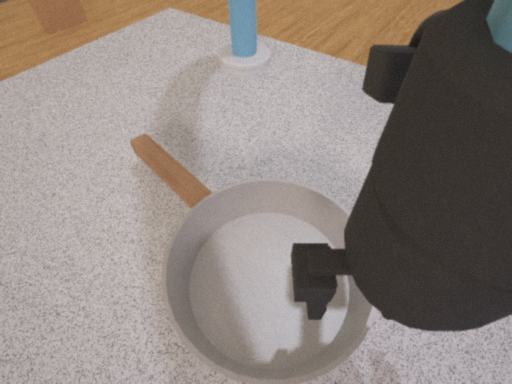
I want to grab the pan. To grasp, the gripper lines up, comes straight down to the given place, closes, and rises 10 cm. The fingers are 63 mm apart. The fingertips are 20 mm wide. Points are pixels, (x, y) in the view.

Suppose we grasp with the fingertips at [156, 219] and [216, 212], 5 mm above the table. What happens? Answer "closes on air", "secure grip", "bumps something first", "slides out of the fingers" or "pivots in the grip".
bumps something first
